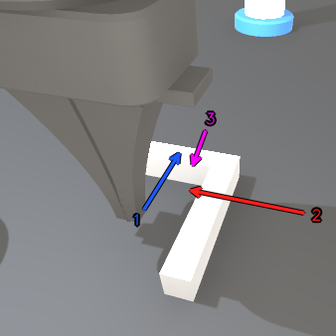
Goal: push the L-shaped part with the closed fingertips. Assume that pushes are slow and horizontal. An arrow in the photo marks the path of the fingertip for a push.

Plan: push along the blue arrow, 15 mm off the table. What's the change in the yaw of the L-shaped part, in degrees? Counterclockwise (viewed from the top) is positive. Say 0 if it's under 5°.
-7
